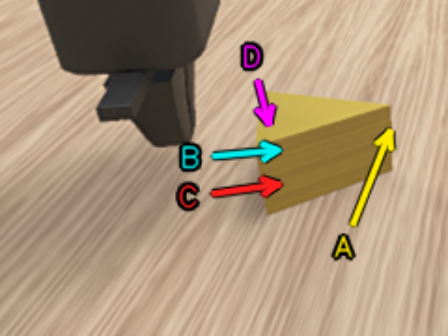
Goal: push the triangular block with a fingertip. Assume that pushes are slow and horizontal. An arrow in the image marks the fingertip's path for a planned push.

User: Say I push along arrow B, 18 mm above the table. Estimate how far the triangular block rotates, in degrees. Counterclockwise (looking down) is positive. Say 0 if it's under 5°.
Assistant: 0

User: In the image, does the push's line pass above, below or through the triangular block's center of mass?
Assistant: Through it
